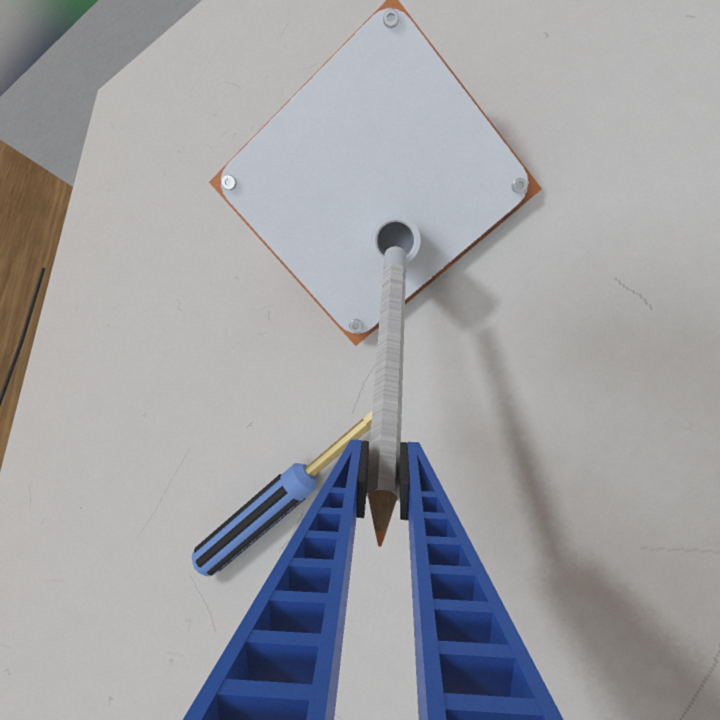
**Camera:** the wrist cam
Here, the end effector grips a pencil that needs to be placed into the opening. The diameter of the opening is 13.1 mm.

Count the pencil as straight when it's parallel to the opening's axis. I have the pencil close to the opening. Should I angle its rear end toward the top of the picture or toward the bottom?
Top
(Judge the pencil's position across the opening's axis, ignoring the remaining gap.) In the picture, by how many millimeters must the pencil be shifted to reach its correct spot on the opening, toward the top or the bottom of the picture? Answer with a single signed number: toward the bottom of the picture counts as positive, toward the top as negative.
-4.4 mm
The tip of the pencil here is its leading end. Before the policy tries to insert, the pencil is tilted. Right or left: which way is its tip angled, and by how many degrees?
Right, 1.8 degrees
